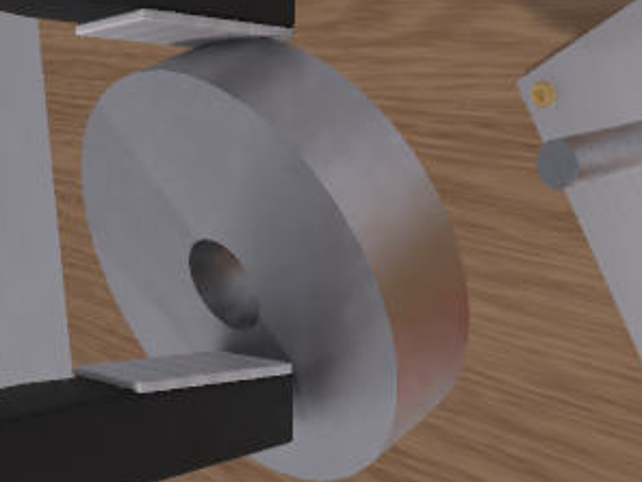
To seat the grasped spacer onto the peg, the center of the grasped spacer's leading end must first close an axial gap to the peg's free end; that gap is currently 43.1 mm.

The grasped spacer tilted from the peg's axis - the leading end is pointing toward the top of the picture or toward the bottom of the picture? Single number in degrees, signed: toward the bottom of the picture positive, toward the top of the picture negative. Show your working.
Leading end at (299, 238)
10 mm back along its center line: (228, 282)
If it were straight, that would be at (221, 258)
The difference has a component of 25.1 px toward the bottom of the picture
At about 10.19 px/mm, that's 25.1 / 10.19 = 2.5 mm
Its back end leans asin(2.5 / 10) = 14° that way, so its leading end points toward the top of the picture
Answer: -14
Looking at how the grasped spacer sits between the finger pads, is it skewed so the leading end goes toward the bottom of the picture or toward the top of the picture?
up
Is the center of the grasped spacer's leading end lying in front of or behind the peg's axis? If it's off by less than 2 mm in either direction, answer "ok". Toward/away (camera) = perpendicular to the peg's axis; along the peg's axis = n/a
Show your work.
Leading end at (299, 238), peg at (556, 164)
Gap along the axis ≈ 43.1 mm
Pushed straight on, it lands at (552, 174)
Its miss has a component of 6.2 px away from the viewer
Scale that way ≈ 6.06 px/mm
Offset = 6.2 / 6.06 = 1.0 mm
Answer: ok
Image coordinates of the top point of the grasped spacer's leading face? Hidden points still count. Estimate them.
(206, 42)
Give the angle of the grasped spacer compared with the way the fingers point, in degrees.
24
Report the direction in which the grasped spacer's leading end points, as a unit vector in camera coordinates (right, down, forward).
[0.65, -0.40, 0.65]
